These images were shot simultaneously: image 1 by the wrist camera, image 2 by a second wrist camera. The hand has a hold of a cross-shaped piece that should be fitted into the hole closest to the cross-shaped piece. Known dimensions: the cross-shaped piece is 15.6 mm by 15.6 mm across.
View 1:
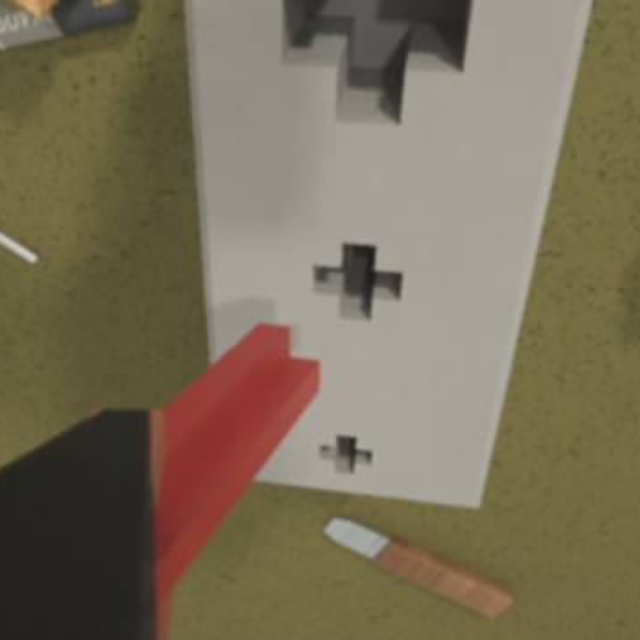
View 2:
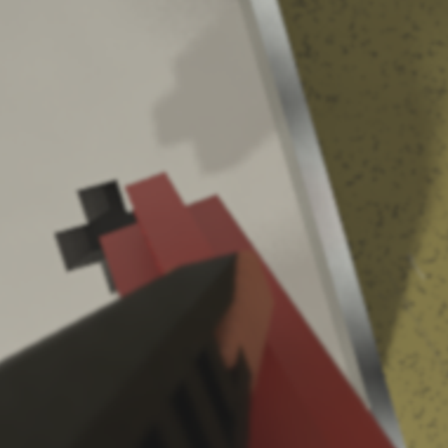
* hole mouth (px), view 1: (356, 283)
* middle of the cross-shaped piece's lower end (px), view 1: (275, 367)
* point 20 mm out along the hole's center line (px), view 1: (344, 347)
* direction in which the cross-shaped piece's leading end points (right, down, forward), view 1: [0.35, -0.42, 0.84]
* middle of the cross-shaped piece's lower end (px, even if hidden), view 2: (165, 232)
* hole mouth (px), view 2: (113, 237)
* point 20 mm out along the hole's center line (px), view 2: (93, 254)
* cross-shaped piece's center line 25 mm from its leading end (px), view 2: (200, 302)
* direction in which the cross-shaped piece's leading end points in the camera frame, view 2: [-0.34, -0.34, 0.87]
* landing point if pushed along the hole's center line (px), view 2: (180, 213)
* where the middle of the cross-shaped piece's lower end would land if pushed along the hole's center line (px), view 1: (300, 281)
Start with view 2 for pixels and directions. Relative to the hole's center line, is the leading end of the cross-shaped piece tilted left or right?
left
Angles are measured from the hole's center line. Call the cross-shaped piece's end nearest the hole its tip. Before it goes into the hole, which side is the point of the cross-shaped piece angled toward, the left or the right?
It's angled toward the left.
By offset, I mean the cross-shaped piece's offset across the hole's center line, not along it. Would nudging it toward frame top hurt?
Yes
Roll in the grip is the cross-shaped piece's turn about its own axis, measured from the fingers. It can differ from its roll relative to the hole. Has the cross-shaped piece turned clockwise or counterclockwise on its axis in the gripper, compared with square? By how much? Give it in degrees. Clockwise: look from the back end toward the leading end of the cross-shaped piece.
0 deg
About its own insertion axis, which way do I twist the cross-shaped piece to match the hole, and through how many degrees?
Clockwise, through 3 degrees.
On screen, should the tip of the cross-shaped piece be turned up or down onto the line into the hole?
down
